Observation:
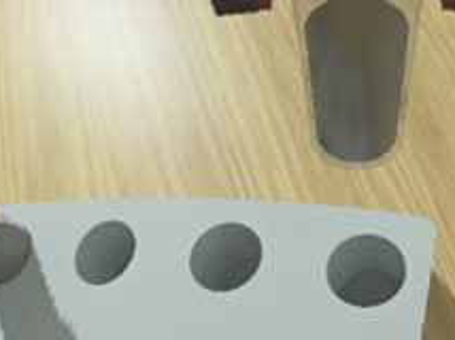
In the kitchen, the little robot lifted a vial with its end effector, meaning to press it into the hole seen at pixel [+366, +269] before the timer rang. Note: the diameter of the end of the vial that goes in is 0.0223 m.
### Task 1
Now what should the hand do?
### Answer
Tilt the vial's tail end 5 deg to the left, pivoting on its tip. Move the vial 3.3 mm to the left and 20.9 mm toward the viewer. Then slide it straight in.
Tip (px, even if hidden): x=356, y=135
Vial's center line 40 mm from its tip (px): x=356, y=14
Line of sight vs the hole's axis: 21 deg
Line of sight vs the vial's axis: 36 deg
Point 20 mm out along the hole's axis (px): x=361, y=242
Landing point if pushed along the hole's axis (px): x=367, y=204
